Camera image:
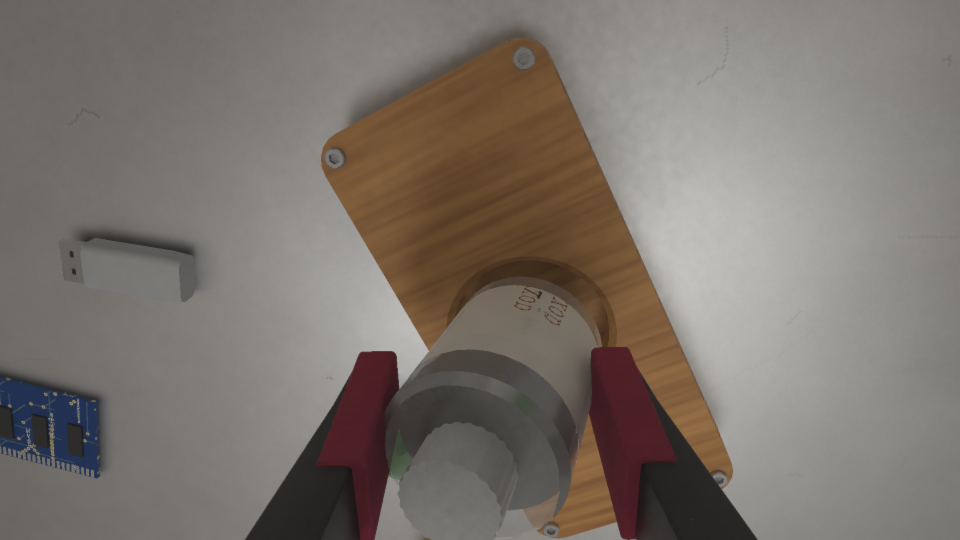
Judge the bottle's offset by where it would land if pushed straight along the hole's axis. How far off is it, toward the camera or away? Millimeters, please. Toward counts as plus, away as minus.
+1.5 mm
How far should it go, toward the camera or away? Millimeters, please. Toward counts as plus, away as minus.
-1.5 mm
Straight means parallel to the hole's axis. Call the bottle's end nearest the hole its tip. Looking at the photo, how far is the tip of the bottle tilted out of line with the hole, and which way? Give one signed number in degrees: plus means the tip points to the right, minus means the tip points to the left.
11°
